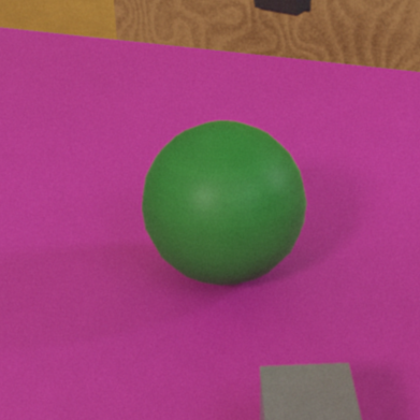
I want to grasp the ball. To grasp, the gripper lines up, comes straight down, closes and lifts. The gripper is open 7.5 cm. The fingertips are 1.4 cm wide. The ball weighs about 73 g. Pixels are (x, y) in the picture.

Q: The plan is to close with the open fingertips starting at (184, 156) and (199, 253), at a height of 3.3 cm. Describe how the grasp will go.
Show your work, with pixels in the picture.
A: Way in: clear.
The fingers overlap it by 2.7 cm from their tips.
Width at the pads: 5.9 cm
Once gripped, the pads press on it about 15° from head-on.
Weight: about 73 g
Center of mass: (224, 203), 1.3 cm horizontally from the middle of where it's gripped
The pads can hold that.
Answer: It's held firmly, and lifts cleanly.
